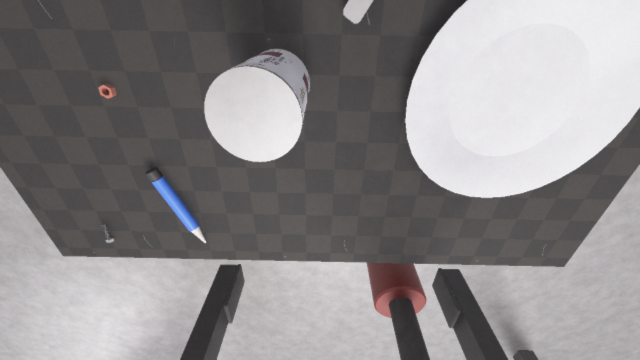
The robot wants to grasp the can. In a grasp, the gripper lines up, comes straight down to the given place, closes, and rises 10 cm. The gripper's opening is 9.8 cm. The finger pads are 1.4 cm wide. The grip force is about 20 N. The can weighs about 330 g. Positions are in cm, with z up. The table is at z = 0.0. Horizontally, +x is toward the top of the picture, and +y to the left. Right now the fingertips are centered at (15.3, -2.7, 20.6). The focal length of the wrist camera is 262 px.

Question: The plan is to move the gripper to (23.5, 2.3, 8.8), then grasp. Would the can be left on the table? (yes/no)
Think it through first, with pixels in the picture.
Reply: Open fingertips: (200, 66) and (332, 68)
Their height above the table: 8.8 cm
Way in: clear.
The fingers overlap it by 3.4 cm from their tips.
They meet a corner or a slope.
That's too steep for friction to hold.
Answer: yes

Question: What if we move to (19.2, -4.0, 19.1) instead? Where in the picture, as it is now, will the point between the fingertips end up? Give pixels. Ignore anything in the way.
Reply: (367, 196)

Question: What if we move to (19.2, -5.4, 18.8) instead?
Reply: (394, 191)

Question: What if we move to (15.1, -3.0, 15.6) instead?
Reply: (338, 215)

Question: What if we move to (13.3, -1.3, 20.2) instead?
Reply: (310, 292)
